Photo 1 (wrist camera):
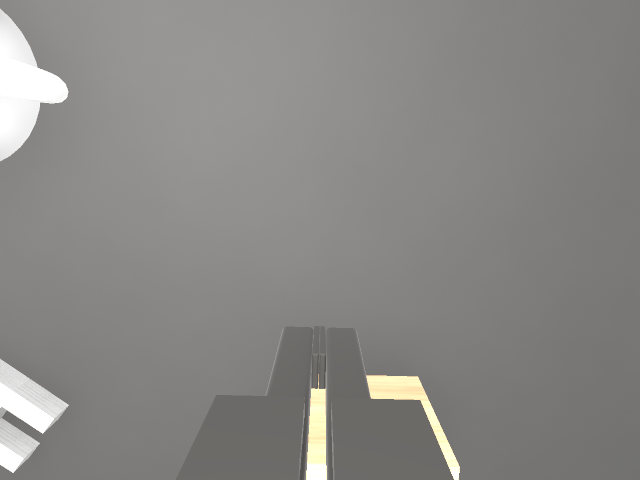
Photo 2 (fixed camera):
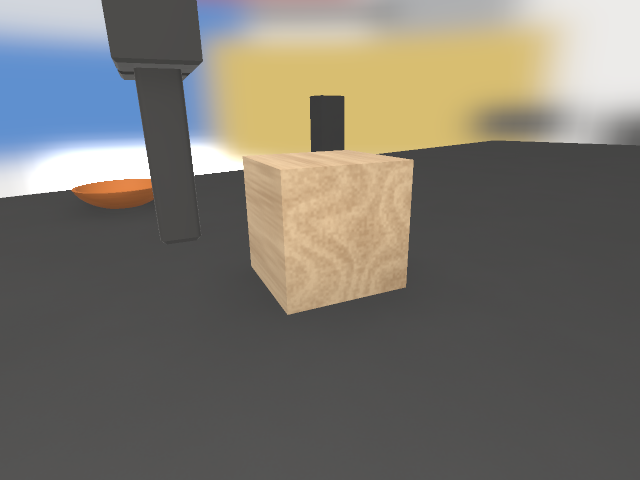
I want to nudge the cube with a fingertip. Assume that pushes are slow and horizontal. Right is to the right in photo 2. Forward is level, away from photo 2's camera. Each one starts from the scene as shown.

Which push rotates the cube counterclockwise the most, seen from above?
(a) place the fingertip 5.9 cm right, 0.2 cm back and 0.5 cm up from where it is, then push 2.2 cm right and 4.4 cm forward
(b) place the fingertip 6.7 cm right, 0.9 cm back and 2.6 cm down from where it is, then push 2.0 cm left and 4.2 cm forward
(a)

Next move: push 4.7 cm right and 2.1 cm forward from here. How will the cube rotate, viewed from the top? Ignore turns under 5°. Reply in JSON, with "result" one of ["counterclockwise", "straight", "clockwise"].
{"result": "counterclockwise"}

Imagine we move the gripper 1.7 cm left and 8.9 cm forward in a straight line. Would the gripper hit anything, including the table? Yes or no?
No

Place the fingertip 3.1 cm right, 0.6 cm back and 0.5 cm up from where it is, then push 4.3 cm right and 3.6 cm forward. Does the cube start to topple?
No.

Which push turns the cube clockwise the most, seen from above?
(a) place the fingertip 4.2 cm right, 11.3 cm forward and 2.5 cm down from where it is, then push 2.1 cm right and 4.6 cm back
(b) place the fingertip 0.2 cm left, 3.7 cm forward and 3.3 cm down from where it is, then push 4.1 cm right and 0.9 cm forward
(a)
